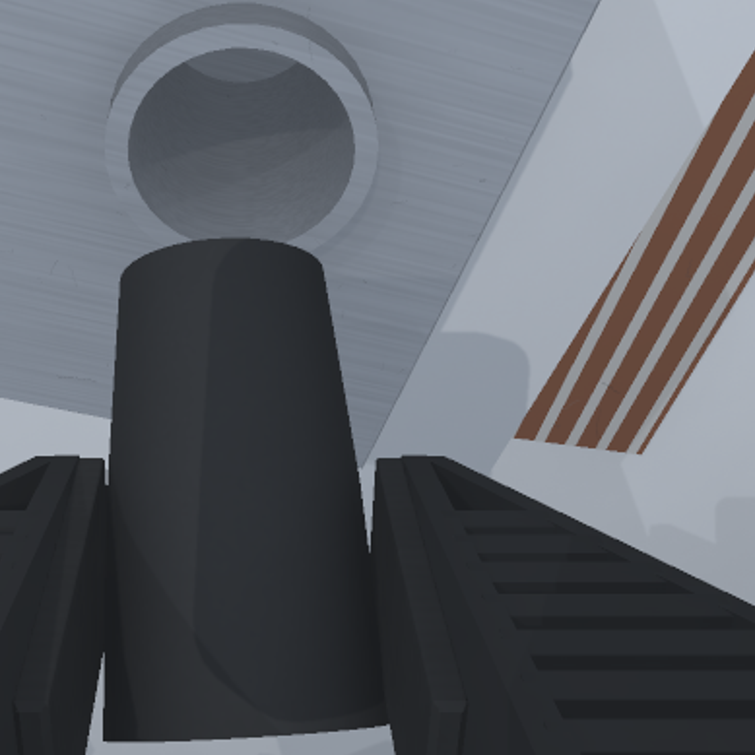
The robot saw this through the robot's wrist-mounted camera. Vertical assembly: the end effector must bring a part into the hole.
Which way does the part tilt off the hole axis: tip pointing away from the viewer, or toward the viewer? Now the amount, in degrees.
Toward, 32°
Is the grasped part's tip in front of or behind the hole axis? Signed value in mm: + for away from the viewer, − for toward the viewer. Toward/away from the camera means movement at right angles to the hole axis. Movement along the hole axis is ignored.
6.0
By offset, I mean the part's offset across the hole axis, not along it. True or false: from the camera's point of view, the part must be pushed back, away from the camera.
False
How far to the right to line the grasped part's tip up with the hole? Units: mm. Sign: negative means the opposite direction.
1.8
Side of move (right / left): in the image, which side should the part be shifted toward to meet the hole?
Right
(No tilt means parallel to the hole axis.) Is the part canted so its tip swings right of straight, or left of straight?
Left
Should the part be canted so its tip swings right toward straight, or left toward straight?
Right
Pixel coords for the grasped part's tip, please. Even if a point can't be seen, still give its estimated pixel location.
[222, 280]
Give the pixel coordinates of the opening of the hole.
[241, 156]
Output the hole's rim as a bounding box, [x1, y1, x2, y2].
[128, 48, 354, 249]
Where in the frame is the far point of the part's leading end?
[218, 315]
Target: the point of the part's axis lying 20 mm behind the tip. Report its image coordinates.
[233, 484]
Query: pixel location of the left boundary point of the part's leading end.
[120, 285]
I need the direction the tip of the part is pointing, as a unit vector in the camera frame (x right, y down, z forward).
[-0.06, -0.95, 0.29]
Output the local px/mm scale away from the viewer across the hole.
8.7
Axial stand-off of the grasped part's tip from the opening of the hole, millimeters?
13.2 mm
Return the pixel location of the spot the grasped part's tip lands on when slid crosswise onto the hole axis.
[241, 227]
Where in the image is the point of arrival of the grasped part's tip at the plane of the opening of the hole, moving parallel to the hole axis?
[223, 206]
